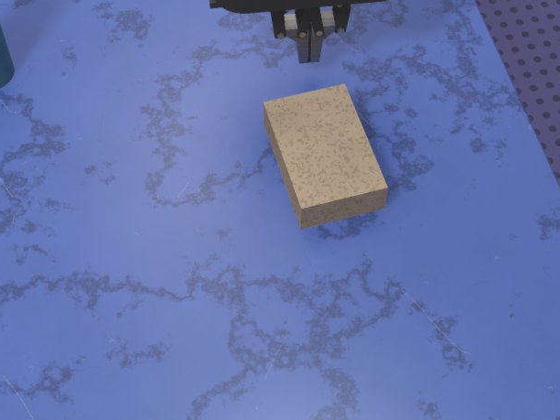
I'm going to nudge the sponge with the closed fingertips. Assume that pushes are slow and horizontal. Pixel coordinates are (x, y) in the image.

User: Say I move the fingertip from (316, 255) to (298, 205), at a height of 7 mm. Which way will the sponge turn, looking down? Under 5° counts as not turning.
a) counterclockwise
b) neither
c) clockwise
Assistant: c
